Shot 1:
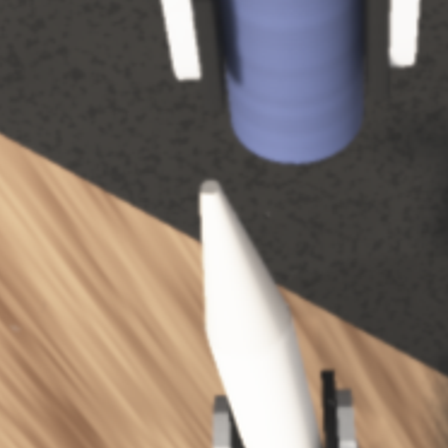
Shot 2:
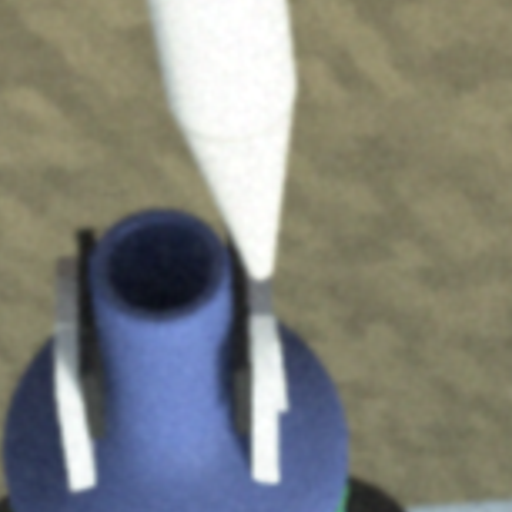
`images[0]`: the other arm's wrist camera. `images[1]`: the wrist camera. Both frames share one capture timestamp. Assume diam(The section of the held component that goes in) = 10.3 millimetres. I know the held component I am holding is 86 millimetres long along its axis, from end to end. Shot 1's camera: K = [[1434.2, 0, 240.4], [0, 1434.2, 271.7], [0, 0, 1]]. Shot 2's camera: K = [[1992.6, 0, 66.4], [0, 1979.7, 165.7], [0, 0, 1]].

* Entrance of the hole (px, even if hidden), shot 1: (297, 115)
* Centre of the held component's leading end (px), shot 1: (209, 187)
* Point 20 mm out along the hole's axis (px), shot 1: (303, 231)
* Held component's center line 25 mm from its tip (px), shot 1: (244, 307)
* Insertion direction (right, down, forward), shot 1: [-0.07, -0.59, -0.81]
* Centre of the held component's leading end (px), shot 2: (259, 268)
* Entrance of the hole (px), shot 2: (159, 264)
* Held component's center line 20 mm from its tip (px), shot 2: (240, 146)
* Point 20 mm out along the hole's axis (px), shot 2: (150, 156)
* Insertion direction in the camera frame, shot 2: [0.08, 0.54, 0.84]
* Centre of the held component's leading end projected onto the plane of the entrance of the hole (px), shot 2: (259, 298)
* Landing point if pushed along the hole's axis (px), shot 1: (205, 151)
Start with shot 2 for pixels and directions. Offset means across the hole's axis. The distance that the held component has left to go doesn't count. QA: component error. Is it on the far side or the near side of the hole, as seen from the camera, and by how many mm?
Near side, 4.3 mm
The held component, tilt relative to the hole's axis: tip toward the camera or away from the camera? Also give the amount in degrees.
3° toward
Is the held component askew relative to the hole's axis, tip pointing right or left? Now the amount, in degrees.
5° right
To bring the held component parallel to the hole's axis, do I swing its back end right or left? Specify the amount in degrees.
5° right
